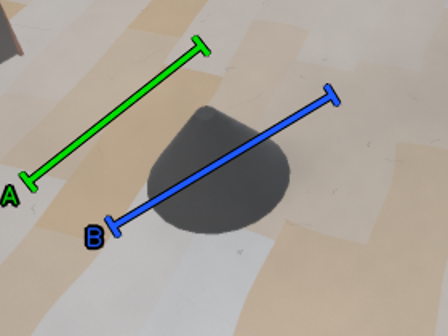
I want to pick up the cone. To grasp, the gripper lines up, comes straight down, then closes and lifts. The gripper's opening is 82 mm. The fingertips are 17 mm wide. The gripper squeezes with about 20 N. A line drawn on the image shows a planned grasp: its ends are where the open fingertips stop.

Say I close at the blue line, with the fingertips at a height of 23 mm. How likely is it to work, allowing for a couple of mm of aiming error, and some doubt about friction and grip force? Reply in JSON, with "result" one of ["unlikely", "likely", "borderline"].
{"result": "unlikely"}
